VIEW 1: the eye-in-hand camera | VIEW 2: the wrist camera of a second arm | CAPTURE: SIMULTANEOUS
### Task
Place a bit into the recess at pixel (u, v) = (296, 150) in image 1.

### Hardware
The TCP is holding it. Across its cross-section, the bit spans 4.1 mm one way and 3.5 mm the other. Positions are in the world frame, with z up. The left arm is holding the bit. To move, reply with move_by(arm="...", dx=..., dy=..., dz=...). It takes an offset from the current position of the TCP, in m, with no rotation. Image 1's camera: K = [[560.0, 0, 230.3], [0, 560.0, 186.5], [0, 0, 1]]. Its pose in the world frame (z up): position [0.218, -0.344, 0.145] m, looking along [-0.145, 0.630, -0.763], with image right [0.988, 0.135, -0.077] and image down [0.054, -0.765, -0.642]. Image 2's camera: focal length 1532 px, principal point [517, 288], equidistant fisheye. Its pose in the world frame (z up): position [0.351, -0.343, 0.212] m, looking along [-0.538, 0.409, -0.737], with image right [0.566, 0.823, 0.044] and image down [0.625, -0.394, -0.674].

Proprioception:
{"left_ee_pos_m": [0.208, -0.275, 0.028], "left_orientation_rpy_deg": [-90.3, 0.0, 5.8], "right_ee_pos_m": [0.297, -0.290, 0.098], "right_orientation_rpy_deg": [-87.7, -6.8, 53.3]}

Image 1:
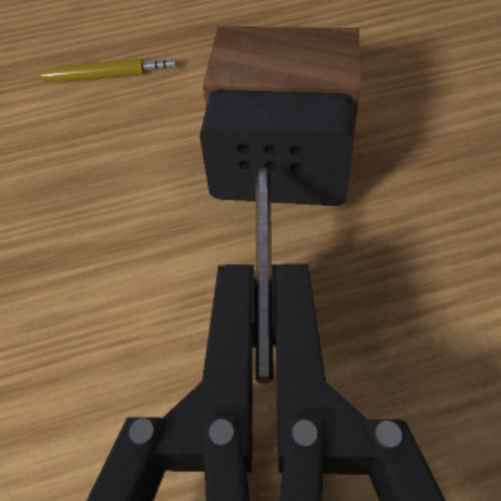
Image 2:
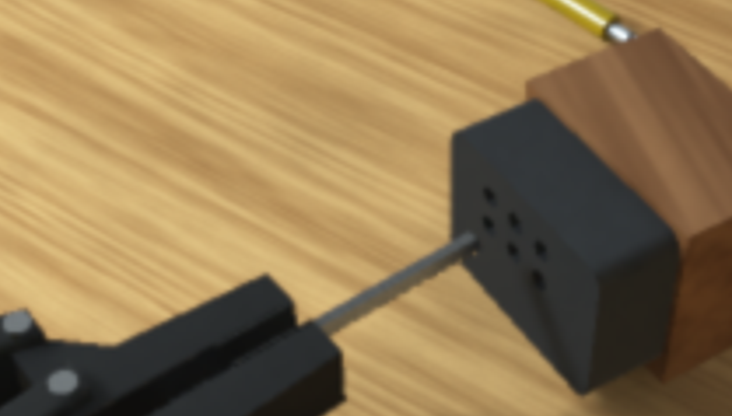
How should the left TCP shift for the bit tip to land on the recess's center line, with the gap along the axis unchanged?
move_by(arm="left", dx=0.009, dy=0.000, dz=0.001)
